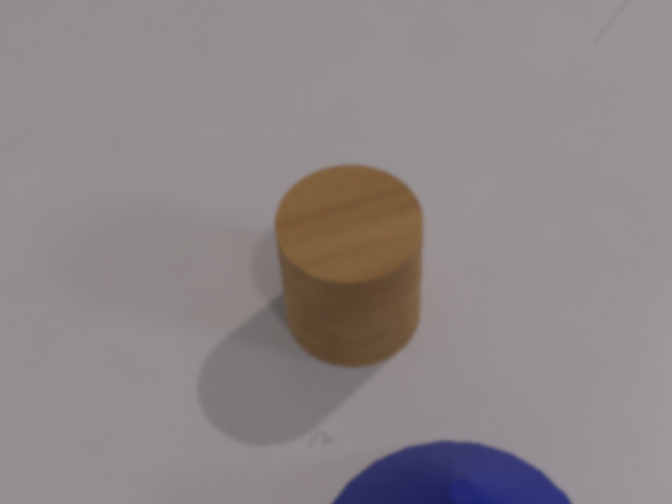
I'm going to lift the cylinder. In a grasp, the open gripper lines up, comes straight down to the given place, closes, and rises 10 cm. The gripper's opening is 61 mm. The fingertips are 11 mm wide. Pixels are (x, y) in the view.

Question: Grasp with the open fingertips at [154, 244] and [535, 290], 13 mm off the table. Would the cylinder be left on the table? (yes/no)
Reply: no
